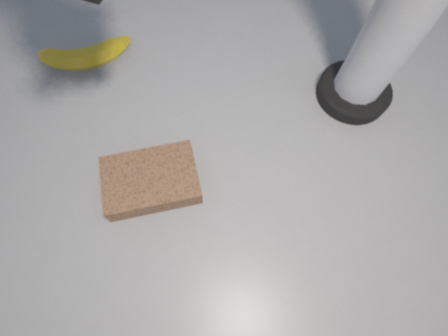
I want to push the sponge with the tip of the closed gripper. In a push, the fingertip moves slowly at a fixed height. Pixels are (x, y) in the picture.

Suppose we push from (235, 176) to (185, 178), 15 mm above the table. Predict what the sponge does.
It slides along with almost no turn.
